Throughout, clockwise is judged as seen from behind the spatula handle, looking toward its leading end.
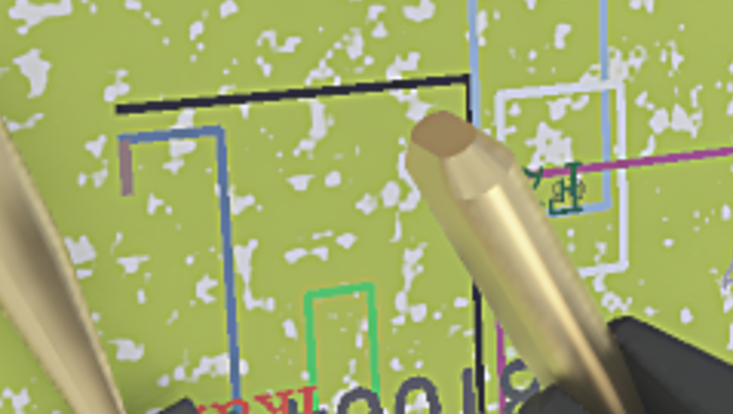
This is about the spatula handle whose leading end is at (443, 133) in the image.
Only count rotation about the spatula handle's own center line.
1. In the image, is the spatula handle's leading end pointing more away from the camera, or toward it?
Toward
